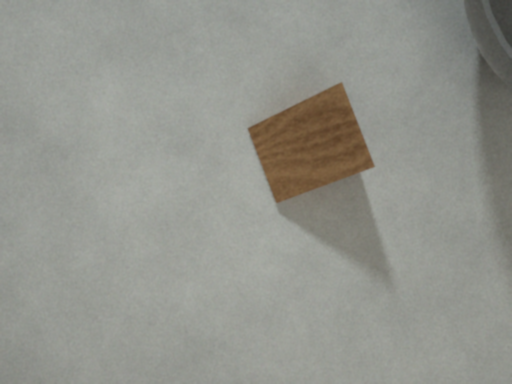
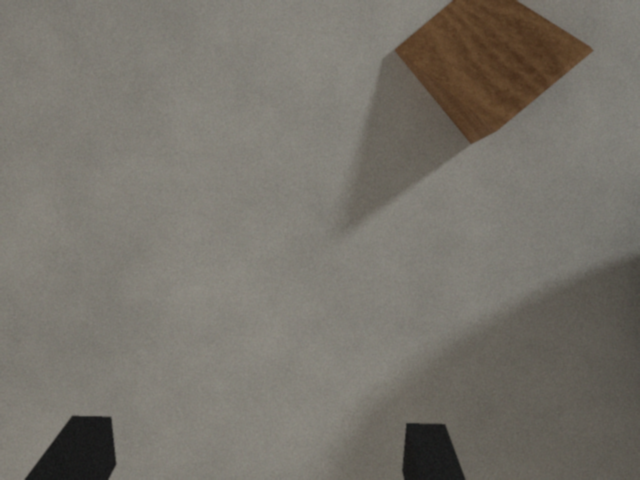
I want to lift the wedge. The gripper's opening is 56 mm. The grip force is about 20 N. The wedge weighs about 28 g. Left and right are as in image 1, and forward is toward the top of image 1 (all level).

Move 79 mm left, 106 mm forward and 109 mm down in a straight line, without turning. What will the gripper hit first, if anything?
The wedge
